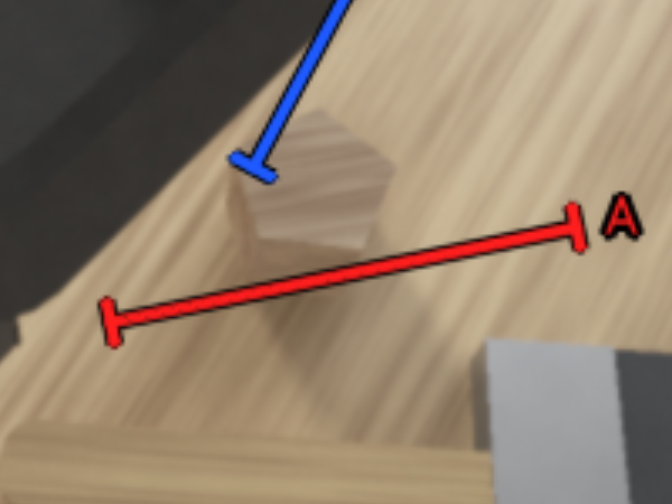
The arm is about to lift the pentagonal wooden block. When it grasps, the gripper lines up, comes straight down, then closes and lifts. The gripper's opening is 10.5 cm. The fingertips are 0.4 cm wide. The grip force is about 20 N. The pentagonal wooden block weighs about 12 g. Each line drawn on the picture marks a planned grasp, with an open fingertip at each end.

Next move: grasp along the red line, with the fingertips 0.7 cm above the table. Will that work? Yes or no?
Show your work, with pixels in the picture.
Open fingertips: [110, 322] and [576, 227]
Way in: clear.
The fingers overlap it by 1.8 cm from their tips.
They only catch its edge, so the first finger pushes it aside.
Answer: No
